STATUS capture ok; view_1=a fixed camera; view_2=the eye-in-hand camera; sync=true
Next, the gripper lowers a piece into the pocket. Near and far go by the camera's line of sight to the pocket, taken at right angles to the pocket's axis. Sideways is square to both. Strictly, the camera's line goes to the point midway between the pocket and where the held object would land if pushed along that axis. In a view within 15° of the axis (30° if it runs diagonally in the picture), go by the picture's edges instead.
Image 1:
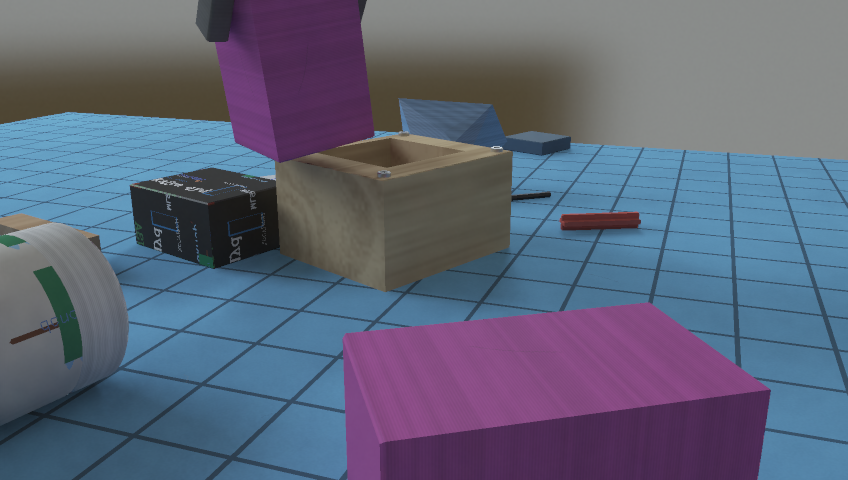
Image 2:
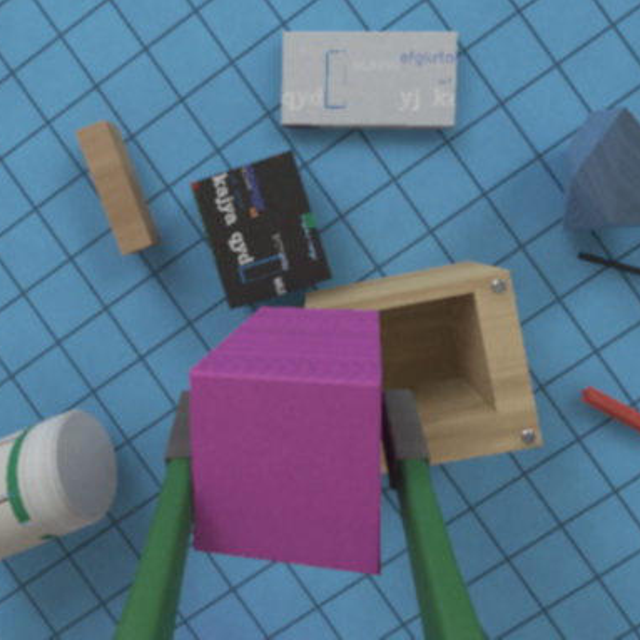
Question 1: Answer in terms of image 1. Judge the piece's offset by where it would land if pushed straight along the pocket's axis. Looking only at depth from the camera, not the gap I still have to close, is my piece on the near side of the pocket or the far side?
It's on the near side.
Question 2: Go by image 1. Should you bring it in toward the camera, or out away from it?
Out away from it
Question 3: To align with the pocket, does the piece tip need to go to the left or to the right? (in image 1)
right
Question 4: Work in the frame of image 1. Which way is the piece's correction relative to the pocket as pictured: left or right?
Right
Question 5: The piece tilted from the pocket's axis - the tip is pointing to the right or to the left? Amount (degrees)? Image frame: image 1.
6° right
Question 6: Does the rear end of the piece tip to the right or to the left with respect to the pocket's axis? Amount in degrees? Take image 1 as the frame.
6° left
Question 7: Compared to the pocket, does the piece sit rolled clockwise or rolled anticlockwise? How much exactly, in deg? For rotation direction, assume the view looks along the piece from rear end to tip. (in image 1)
11° clockwise
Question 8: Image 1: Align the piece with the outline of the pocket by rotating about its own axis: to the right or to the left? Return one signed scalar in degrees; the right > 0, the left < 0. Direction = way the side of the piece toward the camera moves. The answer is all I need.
11
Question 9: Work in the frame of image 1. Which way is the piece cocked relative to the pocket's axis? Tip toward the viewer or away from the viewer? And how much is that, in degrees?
5° away
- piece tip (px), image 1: [303, 140]
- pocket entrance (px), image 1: [388, 151]
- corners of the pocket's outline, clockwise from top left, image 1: [311, 151], [390, 137], [465, 151], [386, 167]
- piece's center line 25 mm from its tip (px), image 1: [294, 84]
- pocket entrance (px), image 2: [423, 364]
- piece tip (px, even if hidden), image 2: [319, 365]
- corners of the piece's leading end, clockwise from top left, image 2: [263, 308], [376, 311], [376, 423], [265, 415]
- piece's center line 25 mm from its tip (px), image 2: [310, 388]
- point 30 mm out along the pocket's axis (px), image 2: [443, 390]
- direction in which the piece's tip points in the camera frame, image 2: [0.19, -0.07, 0.98]
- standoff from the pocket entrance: 9.4 mm
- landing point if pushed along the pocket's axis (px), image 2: [318, 358]
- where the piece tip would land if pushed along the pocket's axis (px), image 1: [304, 161]
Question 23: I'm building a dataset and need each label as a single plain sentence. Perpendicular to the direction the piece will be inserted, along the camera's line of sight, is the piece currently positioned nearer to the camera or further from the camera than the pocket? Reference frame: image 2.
It is positioned nearer to the camera.
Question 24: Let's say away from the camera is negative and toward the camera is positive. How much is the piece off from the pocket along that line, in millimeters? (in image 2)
+19.4 mm
